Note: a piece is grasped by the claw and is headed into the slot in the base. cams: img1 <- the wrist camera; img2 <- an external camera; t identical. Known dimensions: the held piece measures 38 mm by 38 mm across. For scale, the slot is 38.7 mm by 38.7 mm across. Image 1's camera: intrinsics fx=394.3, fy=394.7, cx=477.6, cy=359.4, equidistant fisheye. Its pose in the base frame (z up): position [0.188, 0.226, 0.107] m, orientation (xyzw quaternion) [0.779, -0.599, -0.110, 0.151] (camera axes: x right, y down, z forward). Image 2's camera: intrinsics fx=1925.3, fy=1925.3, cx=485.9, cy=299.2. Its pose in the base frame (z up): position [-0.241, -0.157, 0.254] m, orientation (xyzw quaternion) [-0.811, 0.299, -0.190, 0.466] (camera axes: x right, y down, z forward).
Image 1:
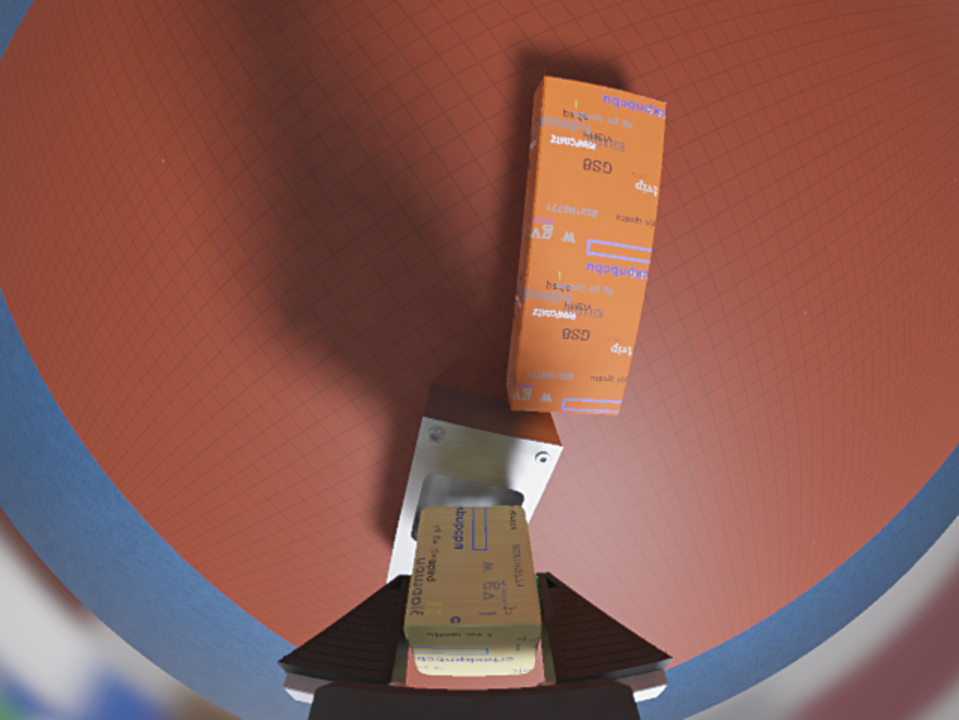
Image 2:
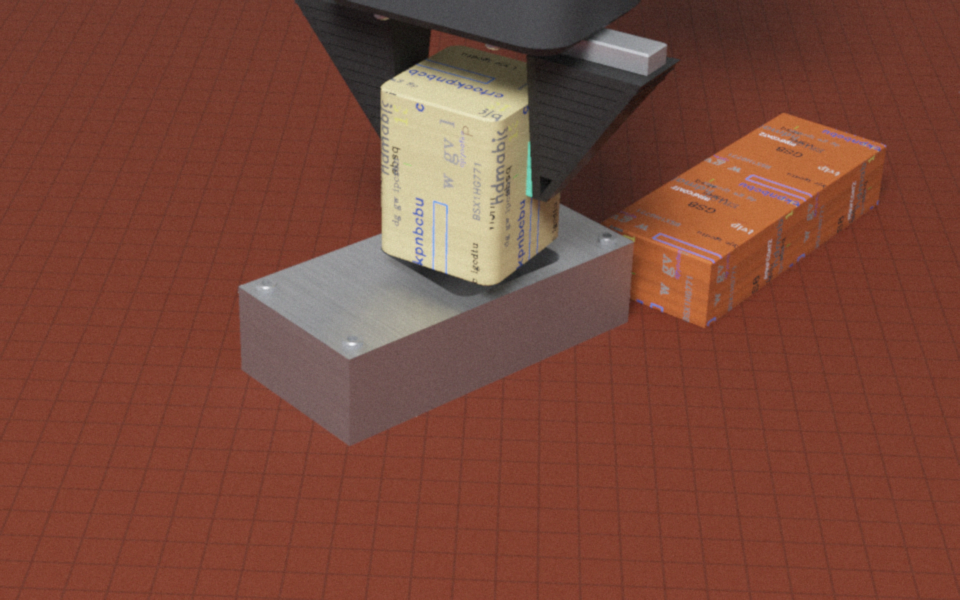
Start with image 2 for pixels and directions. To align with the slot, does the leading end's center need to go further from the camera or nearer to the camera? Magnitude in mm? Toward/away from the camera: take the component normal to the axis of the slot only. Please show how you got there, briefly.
Image 2: leading end at (470, 242), slot at (470, 252)
Image 1: leading end at (474, 540), slot at (465, 519)
Let g be the gap along the axis, d the offset away from image 2's camera, and s the offset to the right in image 2
s ≈ 0.0 mm
In image 2 it looks 2.7 mm out along the axis: 0.88 g + 0.47 d = 2.7
In image 1 it looks 8.2 mm out along the axis: 0.7 g - 0.58 d - 0.41 s = 8.2
Solving: g = 6.5 mm, d = -6.3 mm
Final answer: 6.3 mm further
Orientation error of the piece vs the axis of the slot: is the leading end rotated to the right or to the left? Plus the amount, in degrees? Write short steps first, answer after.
Leading end at (470, 242)
30 mm back along its center line: (472, 145)
If it were straight, that would be at (473, 145)
The difference has a component of 0.9 px to the left
At about 3.69 px/mm, that's 0.9 / 3.69 = 0.2 mm
Its back end leans asin(0.2 / 30) = 0° that way
Final answer: 0 deg
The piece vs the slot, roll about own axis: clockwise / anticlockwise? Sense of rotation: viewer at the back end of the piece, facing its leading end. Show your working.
Across its leading end, its midline runs from (416, 225) to (527, 260)
Matched to the slot, that would run from (428, 219) to (515, 267)
So it's rolled about 16° anticlockwise
Final answer: anticlockwise
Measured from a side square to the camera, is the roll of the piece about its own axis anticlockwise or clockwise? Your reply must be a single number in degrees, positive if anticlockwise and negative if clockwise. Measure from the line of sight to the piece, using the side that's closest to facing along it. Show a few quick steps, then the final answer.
Across its leading end, its midline runs from (416, 225) to (527, 260)
Square to the camera, that would run from (404, 241) to (536, 244)
So it's rolled about 32° clockwise
Final answer: -32
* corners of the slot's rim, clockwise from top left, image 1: (425, 471), (528, 492), (498, 557), (408, 540)
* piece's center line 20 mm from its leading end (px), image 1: (474, 581)
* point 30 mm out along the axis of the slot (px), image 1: (463, 580)
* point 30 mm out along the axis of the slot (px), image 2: (473, 156)
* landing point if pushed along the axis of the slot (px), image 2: (470, 263)
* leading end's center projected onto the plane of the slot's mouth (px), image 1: (474, 528)
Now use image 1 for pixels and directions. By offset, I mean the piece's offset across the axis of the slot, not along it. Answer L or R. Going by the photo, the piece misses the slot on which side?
R
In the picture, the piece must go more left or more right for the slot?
More left
